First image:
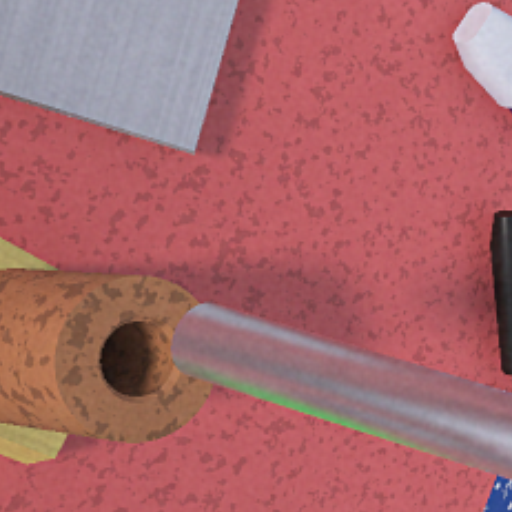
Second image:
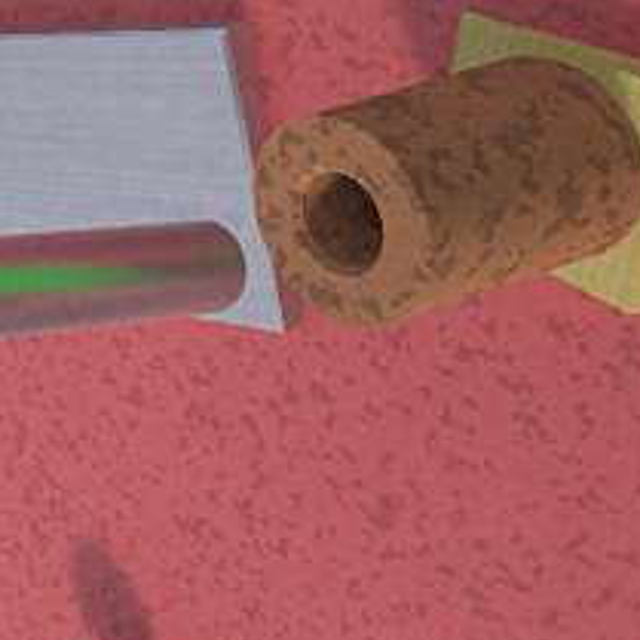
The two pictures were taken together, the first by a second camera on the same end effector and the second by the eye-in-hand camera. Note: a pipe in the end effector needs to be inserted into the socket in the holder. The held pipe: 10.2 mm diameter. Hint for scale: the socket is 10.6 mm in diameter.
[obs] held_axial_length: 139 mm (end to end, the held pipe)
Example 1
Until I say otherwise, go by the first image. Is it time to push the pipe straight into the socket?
No. Swing the pipe's rear end 10 degrees up in the image and 12 degrees towards the camera, pivoting on its tip. Shift the pipe 3.5 mm down in the image and 1.7 mm away from the camera. Then guide it straight in.
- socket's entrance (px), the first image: (142, 359)
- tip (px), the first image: (202, 339)
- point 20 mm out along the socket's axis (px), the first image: (239, 370)
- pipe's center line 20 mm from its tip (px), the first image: (329, 378)
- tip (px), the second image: (205, 266)
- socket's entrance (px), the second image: (336, 221)
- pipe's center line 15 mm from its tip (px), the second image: (103, 276)
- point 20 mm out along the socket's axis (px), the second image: (182, 269)
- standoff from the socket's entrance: 14.4 mm
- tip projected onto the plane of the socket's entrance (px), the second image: (312, 232)
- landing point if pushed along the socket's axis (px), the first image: (133, 333)
